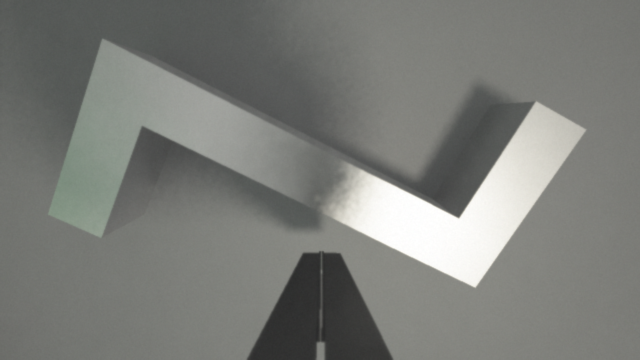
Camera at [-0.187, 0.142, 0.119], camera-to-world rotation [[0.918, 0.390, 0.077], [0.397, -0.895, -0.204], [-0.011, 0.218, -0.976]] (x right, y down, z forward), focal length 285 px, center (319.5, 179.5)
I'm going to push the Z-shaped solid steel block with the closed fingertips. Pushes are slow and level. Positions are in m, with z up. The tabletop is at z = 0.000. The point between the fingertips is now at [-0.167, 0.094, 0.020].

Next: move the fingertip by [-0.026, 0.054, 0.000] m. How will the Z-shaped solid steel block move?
It slides, and turns counterclockwise by about 25° (seen from above).

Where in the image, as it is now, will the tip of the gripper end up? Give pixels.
[314, 94]

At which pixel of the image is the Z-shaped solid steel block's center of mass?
[307, 167]

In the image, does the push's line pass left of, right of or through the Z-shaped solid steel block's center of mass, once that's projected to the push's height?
Right of it

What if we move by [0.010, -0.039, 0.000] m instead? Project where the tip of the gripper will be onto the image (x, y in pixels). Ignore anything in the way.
[306, 349]
